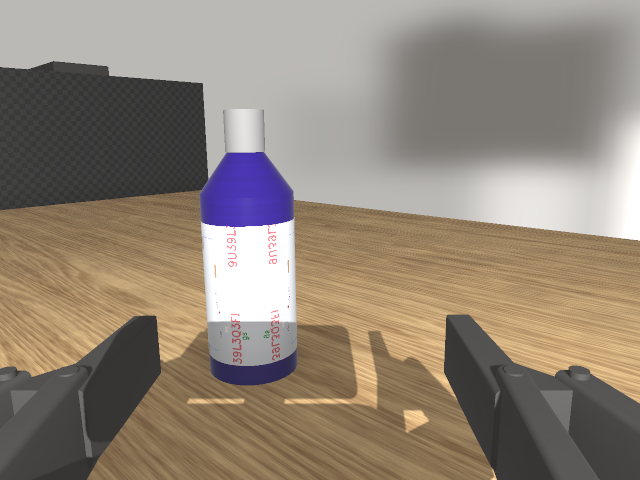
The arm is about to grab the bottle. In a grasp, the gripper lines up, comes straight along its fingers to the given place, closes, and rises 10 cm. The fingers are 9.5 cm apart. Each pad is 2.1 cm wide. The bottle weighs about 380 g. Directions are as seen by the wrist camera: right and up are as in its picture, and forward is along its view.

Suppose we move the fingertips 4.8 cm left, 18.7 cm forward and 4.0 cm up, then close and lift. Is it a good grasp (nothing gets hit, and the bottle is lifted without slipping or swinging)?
Yes

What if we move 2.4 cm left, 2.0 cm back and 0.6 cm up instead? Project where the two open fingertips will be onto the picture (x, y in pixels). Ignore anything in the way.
[53, 340] and [379, 339]

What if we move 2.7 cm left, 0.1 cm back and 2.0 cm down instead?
[77, 405] and [363, 405]

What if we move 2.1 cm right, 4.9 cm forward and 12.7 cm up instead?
[244, 27] and [464, 24]

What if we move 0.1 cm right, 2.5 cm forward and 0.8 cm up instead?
[183, 310] and [431, 309]

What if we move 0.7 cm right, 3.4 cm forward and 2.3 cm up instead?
[203, 270] and [439, 269]

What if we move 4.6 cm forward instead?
[194, 322] and [417, 321]

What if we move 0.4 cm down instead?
[158, 356] and [445, 356]
